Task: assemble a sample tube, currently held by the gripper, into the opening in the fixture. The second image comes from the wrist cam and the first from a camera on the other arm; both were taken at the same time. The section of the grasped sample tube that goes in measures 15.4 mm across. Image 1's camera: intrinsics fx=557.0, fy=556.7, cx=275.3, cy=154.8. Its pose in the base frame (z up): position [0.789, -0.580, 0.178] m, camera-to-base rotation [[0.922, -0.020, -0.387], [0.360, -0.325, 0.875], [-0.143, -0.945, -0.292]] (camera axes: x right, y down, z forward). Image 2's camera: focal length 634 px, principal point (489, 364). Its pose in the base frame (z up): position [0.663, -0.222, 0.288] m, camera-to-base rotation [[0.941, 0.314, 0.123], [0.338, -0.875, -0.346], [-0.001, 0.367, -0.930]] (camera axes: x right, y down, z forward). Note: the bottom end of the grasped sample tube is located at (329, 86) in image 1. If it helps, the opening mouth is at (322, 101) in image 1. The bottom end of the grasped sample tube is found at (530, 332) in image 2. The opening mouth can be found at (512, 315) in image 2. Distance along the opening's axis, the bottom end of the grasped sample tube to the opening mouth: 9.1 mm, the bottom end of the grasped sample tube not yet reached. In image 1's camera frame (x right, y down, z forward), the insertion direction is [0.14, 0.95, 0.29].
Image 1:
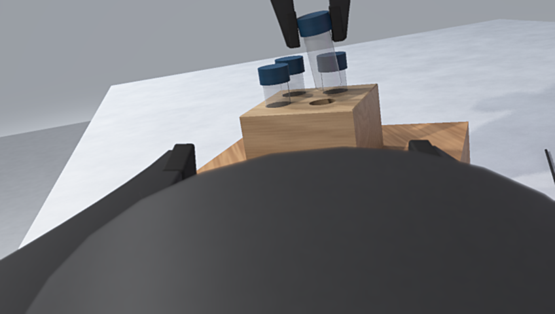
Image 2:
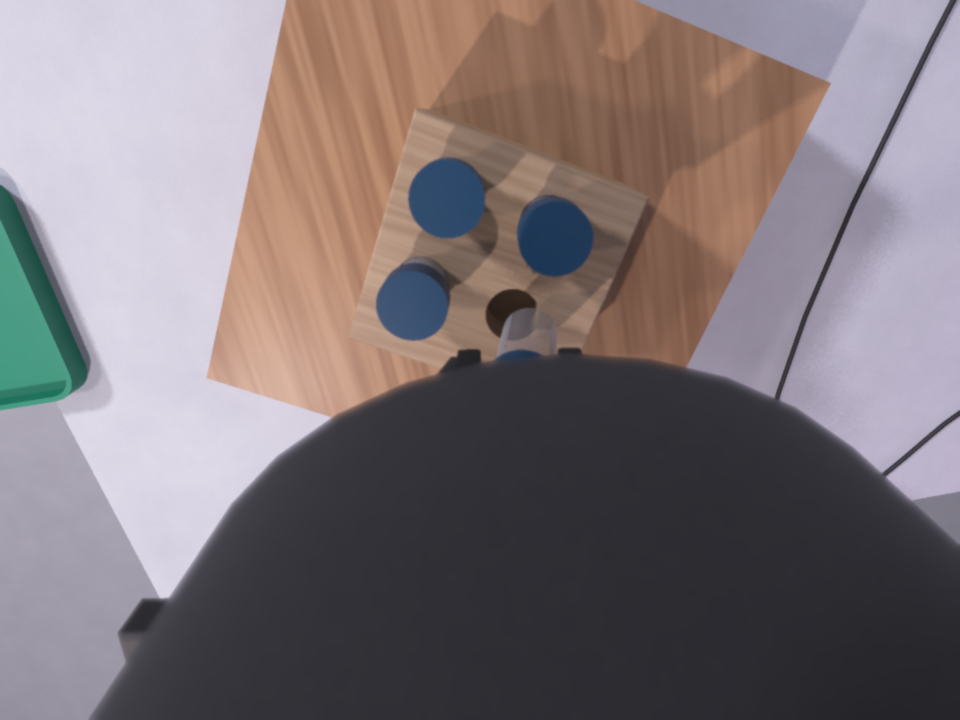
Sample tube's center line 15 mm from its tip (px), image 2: (527, 354)
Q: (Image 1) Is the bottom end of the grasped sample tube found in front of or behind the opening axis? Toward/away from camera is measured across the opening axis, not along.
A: In front
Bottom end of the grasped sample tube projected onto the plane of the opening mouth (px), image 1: (330, 101)
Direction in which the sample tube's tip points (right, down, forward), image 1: [0.25, 0.90, 0.35]
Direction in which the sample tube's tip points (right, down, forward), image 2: [0.11, -0.43, 0.89]
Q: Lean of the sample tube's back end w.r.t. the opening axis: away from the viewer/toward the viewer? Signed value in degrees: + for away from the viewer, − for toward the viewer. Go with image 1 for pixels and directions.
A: -4.6
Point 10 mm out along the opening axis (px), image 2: (513, 325)
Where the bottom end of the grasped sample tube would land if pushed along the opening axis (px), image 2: (528, 322)
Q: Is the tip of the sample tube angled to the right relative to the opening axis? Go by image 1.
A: Yes
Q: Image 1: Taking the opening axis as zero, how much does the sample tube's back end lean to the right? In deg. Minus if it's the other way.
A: -6.3
